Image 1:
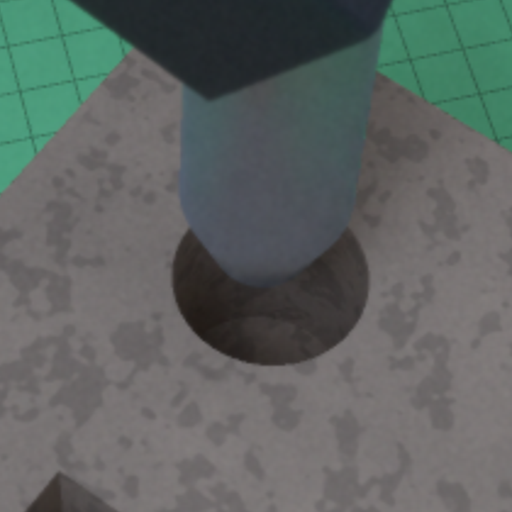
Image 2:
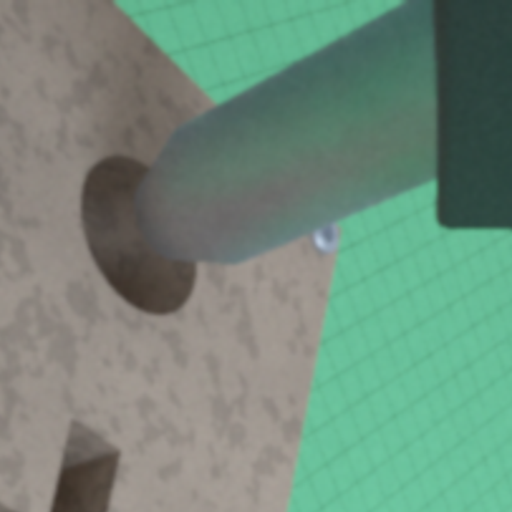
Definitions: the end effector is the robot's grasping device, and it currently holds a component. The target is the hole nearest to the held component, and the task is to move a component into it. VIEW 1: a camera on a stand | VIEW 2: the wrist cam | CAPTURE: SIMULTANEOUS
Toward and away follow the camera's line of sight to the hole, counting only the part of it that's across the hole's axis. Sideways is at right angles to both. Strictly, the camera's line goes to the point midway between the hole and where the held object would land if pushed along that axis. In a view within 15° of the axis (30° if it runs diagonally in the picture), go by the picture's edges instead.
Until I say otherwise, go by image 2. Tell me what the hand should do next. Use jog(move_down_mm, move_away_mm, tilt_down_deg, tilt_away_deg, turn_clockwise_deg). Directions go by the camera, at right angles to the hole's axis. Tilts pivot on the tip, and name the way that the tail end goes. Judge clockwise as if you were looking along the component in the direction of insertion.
jog(0.8, 1.1, 0, 0, 0)
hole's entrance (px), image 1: (270, 277)
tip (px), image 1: (262, 244)
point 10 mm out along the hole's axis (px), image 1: (275, 233)
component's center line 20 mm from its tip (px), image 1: (271, 147)
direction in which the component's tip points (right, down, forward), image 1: [-0.02, 0.45, 0.89]
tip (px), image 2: (163, 219)
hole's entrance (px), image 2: (141, 236)
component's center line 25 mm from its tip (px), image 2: (282, 161)
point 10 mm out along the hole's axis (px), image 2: (184, 216)
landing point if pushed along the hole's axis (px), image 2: (134, 233)
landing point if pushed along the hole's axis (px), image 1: (259, 273)
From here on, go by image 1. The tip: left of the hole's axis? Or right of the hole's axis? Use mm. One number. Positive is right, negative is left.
-1.3
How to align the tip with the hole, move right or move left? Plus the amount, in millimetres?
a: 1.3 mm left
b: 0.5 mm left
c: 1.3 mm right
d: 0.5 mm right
c
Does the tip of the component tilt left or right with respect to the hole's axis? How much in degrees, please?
0 degrees
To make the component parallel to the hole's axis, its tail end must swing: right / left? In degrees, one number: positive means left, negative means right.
0
